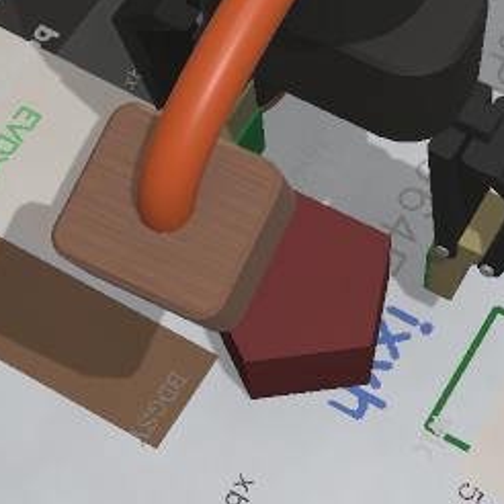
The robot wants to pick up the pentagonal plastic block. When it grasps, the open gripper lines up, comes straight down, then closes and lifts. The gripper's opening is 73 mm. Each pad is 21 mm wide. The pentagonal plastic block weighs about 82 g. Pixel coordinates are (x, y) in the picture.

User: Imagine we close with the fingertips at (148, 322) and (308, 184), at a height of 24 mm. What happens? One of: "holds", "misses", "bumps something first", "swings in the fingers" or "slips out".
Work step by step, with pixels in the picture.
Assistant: Way in: clear.
The fingers overlap it by 9 mm from their tips.
Width at the pads: 47 mm
Once gripped, the pads press on it about 20° from head-on.
Weight: about 82 g
Center of mass: (299, 297), 23 mm horizontally from the middle of where it's gripped
The pads can hold that.
Answer: holds
